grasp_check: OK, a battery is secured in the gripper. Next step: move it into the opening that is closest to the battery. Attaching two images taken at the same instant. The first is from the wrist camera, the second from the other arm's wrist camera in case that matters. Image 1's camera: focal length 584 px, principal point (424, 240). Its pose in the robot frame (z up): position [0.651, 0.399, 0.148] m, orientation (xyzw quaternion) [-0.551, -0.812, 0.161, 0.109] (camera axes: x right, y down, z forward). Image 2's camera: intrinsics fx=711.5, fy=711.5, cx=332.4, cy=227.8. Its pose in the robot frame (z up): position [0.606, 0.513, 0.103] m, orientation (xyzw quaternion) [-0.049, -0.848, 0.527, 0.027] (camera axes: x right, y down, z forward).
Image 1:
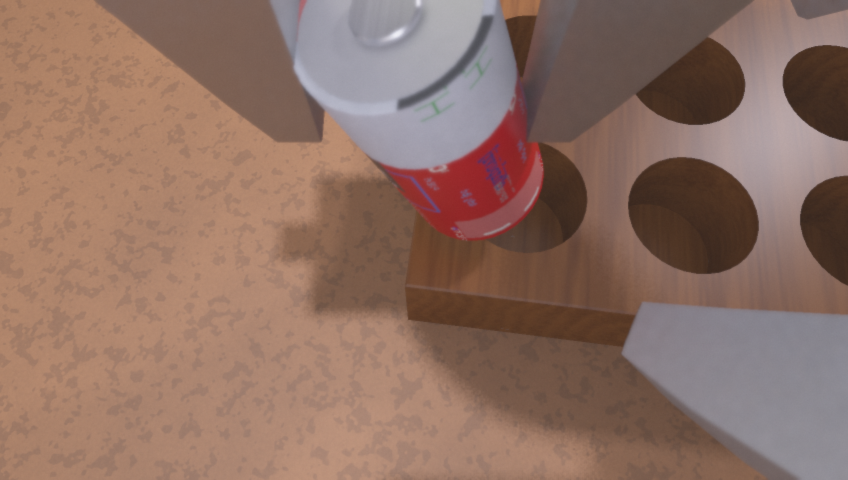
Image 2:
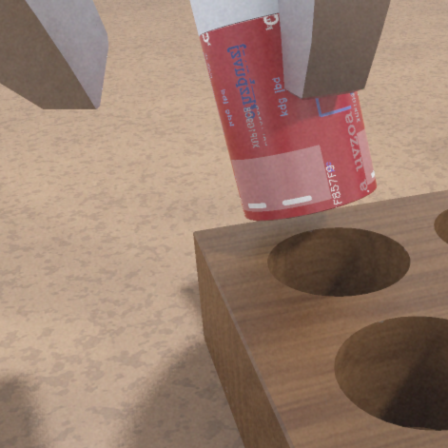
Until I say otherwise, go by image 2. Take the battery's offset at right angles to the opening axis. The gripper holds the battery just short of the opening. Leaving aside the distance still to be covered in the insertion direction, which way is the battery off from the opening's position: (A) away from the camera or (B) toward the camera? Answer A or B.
A

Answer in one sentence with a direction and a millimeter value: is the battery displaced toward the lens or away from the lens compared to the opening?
It is displaced 9.1 mm away from the lens.

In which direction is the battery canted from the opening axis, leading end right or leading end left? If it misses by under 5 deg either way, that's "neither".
right

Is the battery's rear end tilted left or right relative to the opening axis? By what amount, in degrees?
left, 12 deg

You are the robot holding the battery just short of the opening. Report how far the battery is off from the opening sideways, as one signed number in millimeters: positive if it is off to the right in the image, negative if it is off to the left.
-5.1 mm

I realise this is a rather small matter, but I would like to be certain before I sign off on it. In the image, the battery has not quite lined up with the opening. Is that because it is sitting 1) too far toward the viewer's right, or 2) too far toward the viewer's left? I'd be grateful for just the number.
2

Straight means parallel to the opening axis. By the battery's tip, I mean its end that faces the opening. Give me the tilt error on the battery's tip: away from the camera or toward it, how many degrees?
Toward the camera, 13°

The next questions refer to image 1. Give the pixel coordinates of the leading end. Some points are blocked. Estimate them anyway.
(476, 177)

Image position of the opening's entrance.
(523, 193)

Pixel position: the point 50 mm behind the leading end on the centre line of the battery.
(386, 14)

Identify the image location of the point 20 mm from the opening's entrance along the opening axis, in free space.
(541, 142)

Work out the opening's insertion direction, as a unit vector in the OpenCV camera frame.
[0.00, 0.38, 0.92]

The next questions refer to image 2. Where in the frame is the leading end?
(311, 201)

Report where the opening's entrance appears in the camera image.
(338, 258)

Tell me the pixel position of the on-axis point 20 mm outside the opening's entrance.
(338, 157)

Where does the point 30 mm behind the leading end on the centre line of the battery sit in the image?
(274, 44)

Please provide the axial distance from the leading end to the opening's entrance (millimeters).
7.6 mm

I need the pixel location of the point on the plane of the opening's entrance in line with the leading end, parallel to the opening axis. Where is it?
(311, 237)

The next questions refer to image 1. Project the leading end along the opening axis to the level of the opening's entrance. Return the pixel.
(473, 195)
